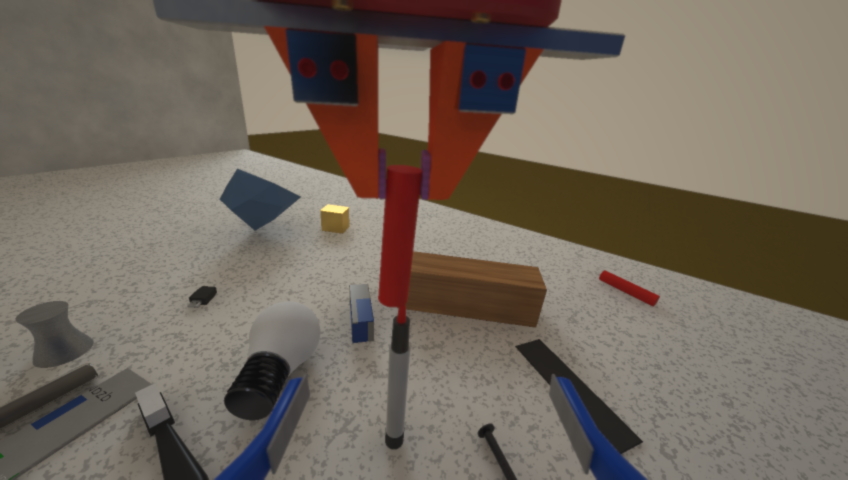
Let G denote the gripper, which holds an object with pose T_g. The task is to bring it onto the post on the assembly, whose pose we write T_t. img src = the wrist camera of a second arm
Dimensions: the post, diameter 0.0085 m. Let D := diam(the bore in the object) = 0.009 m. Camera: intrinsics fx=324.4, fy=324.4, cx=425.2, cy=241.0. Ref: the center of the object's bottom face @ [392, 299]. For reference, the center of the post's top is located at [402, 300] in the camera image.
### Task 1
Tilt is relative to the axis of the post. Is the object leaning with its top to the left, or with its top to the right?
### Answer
Top to the right

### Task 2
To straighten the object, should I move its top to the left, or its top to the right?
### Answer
Top to the left

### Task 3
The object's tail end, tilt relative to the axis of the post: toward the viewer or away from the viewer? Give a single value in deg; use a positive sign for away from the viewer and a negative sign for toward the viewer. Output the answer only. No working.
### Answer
1.0

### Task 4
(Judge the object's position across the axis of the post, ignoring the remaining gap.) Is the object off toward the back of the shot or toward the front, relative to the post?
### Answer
Toward the front

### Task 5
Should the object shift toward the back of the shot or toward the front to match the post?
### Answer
Toward the back

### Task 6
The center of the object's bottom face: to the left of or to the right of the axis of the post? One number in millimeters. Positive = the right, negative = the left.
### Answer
-4

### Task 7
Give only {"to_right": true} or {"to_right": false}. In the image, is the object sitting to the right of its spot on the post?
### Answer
{"to_right": false}

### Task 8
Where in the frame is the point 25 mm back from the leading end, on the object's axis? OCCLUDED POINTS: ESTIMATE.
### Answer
[397, 246]

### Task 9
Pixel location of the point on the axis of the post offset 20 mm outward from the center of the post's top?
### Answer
[405, 260]

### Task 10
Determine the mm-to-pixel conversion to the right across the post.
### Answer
2.3

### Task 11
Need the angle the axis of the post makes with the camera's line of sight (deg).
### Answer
53.4

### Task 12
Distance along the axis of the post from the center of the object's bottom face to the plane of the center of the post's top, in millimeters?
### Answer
2 mm

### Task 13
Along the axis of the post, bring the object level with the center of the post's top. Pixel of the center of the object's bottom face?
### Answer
[392, 303]

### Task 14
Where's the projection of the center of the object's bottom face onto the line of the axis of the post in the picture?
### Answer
[402, 296]

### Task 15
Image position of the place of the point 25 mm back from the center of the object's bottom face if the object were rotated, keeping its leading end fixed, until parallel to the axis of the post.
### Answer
[395, 246]
